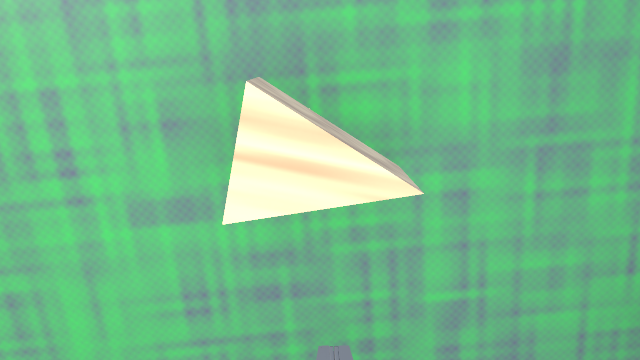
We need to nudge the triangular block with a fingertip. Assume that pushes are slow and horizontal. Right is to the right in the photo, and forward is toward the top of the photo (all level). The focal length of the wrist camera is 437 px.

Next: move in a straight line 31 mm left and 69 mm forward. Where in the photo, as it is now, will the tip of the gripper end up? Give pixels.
(221, 139)

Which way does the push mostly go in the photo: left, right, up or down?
up

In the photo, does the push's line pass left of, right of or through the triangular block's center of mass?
Left of it

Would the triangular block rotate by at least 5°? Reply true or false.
true

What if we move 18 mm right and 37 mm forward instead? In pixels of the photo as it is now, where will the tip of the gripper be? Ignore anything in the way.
(393, 248)
